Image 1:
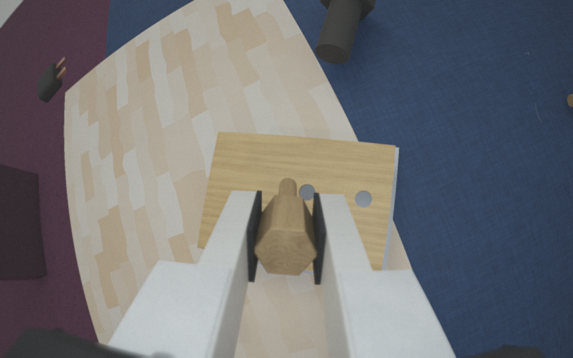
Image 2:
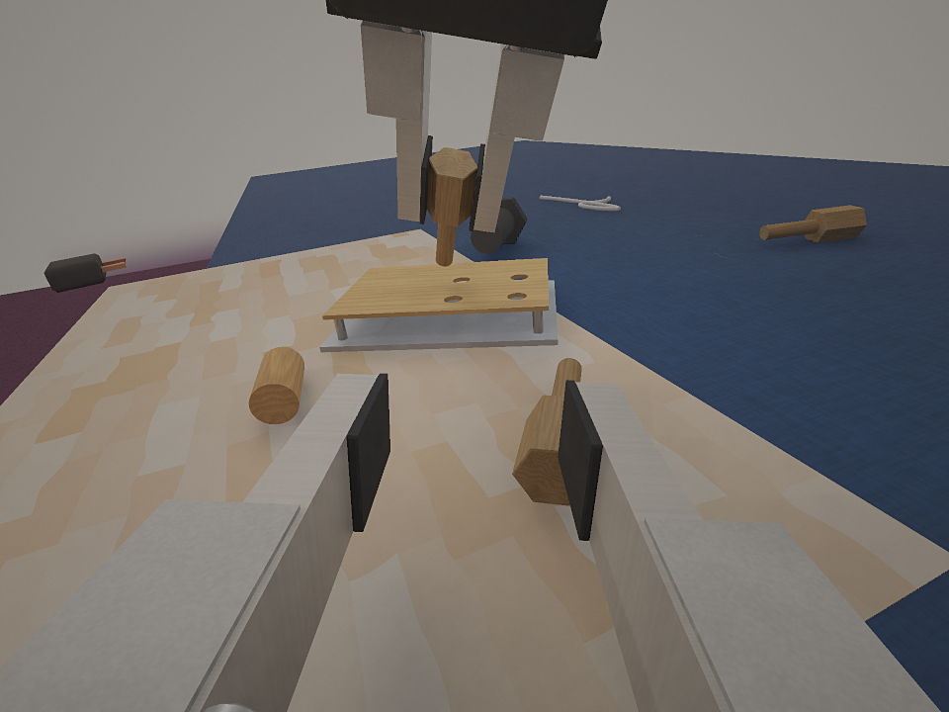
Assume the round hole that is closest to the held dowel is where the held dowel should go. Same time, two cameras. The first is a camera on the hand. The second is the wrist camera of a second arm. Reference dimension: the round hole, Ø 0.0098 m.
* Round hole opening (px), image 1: [307, 192]
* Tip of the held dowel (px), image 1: [287, 185]
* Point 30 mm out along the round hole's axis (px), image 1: [296, 183]
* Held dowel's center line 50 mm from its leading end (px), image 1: [286, 233]
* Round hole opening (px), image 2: [461, 280]
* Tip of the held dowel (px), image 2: [444, 259]
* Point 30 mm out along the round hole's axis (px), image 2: [455, 226]
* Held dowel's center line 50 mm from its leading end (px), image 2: [451, 187]
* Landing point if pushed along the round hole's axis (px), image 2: [446, 280]
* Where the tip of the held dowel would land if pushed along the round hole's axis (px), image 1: [292, 189]
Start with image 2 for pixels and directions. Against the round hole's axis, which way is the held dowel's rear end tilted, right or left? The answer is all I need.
Right
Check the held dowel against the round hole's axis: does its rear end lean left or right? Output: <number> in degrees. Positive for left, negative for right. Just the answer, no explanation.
-9
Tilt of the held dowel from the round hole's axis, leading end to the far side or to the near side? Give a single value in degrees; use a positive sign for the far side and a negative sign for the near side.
33
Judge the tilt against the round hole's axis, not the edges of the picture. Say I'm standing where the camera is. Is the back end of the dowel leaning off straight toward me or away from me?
Toward
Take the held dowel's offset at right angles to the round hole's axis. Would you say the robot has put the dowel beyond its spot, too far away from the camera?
Yes
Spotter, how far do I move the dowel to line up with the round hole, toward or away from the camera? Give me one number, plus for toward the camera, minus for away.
+2.4 mm
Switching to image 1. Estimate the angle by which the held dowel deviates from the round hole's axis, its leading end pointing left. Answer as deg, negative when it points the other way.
10
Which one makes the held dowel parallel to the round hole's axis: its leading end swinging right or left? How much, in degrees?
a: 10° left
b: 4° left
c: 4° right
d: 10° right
d
